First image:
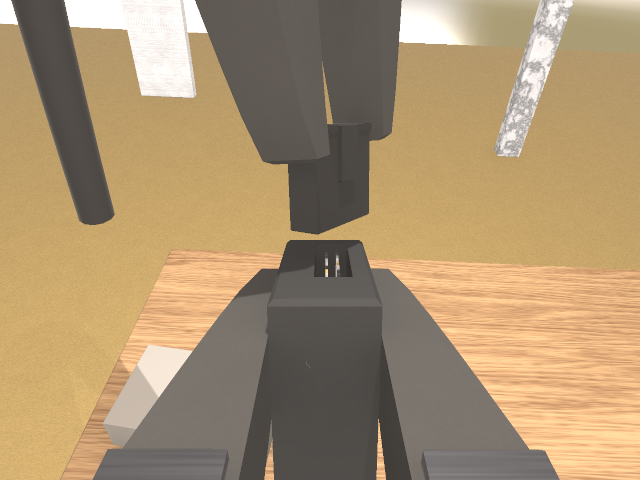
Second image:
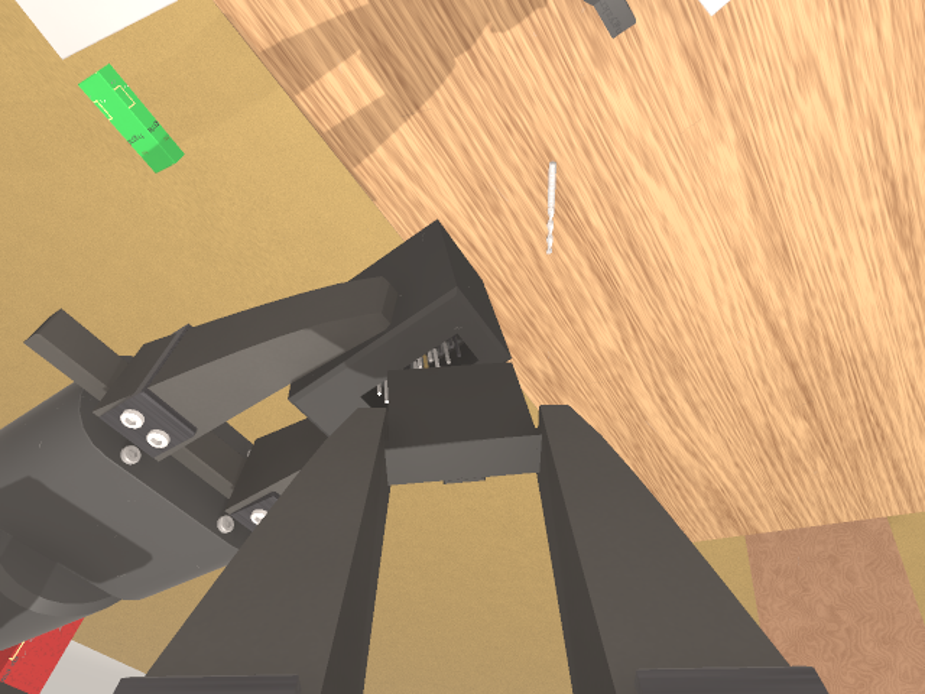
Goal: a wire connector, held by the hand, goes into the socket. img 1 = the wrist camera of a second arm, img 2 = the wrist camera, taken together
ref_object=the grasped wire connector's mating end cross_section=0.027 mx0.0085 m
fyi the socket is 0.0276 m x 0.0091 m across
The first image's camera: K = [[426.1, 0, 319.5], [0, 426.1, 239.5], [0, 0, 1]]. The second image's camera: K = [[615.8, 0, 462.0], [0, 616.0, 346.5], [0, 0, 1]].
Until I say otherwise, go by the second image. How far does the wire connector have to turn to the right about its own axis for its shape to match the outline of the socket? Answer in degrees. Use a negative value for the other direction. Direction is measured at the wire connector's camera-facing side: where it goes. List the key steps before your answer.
Across its leading end, its midline runs from (388, 386) to (511, 377)
Matched to the socket, that would run from (400, 413) to (502, 349)
So it's rolled about 33° to the right
Answer: -33

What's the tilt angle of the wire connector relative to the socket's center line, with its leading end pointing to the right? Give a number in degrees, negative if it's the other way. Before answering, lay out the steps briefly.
Leading end at (450, 381)
20 mm back along its center line: (460, 439)
If it were straight, that would be at (462, 439)
The difference has a component of 1.4 px to the left
At about 5.21 px/mm, that's 1.4 / 5.21 = 0.3 mm
Its rear end leans asin(0.3 / 20) = 1° that way, so its leading end points to the right
Answer: 1

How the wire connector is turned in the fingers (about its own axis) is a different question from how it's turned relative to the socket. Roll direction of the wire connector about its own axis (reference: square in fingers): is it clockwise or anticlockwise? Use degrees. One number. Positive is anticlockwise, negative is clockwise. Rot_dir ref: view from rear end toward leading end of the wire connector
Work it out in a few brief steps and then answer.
Across its leading end, its midline runs from (388, 386) to (511, 377)
Square in the fingers, that would run from (388, 386) to (511, 377)
So it's rolled about 0°
Answer: 0

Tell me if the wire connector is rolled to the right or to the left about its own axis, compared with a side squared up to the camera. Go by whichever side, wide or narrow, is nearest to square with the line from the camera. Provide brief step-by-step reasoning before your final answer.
Across its leading end, its midline runs from (388, 386) to (511, 377)
Square to the camera, that would run from (389, 392) to (510, 370)
So it's rolled about 7° to the right
Answer: right

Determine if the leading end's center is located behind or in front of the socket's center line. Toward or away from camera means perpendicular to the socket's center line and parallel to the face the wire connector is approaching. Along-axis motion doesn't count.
in front

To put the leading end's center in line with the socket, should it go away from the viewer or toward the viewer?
away

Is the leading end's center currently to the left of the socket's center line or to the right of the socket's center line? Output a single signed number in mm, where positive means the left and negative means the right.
-6.8

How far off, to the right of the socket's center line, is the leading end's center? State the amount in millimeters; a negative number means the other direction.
6.8
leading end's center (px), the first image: (332, 222)
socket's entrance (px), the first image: (332, 258)
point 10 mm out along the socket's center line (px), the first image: (332, 222)
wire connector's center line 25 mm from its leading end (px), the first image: (331, 128)
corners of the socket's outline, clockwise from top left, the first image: (316, 244), (346, 244), (352, 277), (313, 277)
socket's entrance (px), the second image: (419, 378)
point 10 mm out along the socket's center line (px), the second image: (422, 403)
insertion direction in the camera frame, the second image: [-0.13, -0.51, 0.85]
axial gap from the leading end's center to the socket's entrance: 8.2 mm
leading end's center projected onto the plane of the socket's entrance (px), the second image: (446, 362)
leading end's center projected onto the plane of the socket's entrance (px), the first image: (332, 250)

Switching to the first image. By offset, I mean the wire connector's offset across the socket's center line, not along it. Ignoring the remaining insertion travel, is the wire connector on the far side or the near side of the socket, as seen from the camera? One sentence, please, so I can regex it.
It is on the far side.
